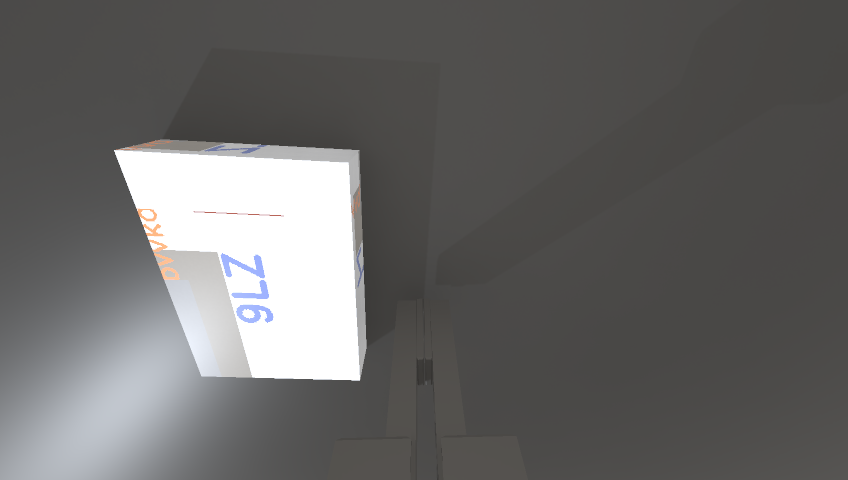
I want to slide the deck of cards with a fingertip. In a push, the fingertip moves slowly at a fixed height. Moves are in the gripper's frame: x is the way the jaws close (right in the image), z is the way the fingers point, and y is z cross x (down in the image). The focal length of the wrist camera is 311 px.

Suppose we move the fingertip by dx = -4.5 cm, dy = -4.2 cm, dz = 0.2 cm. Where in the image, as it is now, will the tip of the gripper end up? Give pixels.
[278, 207]

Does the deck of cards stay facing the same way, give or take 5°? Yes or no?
No
